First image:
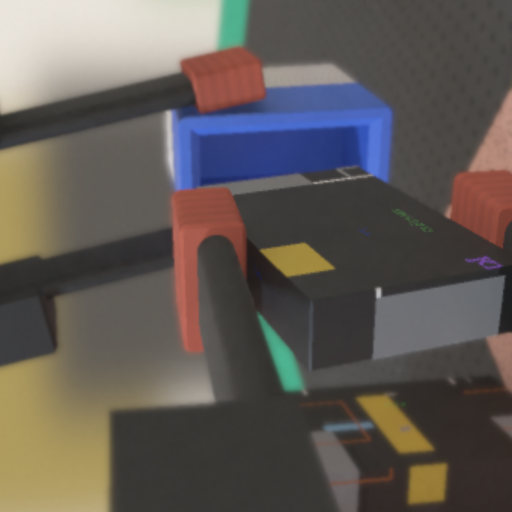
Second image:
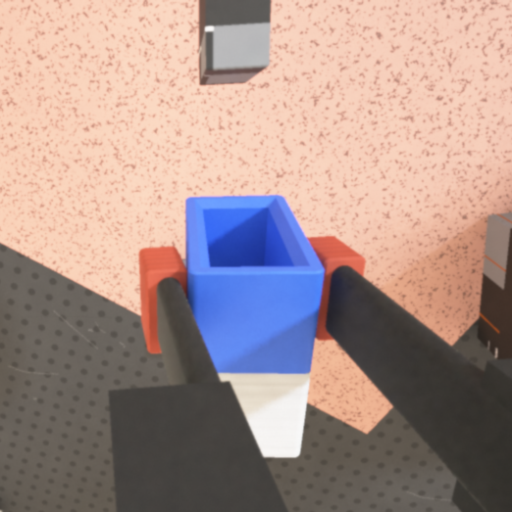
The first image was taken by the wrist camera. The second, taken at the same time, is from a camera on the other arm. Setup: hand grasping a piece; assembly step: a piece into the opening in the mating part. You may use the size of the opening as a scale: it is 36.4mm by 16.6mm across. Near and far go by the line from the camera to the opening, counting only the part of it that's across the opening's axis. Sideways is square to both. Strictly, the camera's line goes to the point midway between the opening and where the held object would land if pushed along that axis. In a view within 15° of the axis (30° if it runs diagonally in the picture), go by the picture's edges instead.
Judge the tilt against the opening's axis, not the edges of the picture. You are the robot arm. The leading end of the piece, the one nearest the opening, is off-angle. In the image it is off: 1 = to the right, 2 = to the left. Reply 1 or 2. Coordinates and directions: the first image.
2

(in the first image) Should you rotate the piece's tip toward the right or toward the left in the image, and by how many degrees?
Toward the right, 11°

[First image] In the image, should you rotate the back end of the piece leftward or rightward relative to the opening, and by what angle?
Leftward, 11°

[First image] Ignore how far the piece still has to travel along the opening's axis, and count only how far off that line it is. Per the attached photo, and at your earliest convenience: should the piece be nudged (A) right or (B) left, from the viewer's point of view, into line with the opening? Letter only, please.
A

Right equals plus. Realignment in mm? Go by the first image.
5 mm

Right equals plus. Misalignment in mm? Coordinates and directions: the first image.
-5 mm

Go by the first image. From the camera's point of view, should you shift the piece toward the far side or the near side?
The far side
